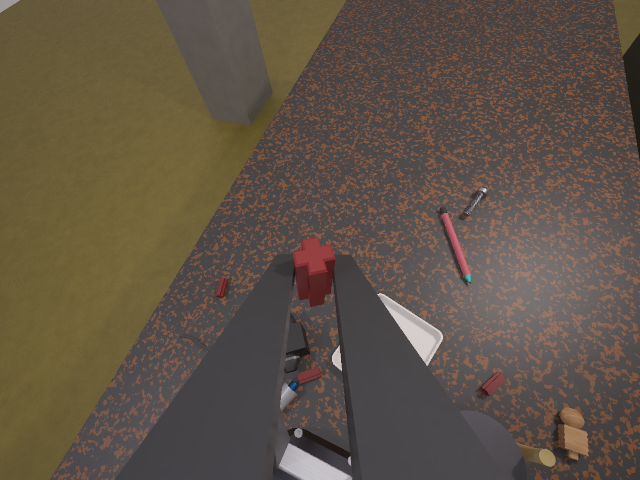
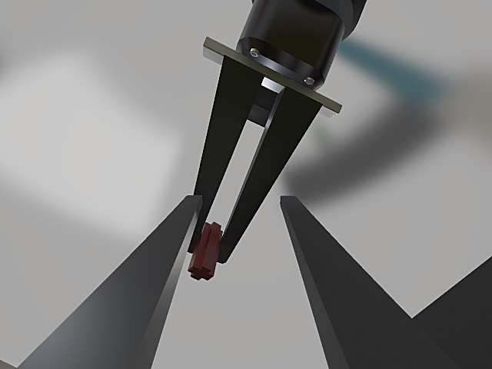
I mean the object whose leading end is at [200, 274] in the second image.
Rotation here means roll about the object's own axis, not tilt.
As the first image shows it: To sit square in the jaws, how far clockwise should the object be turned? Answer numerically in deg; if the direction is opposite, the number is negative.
13.2
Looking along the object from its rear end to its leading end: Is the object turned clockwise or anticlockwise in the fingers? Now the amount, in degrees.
Anticlockwise, 13.2°
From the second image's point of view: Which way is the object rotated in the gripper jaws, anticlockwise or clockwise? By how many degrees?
Clockwise, 13.2°
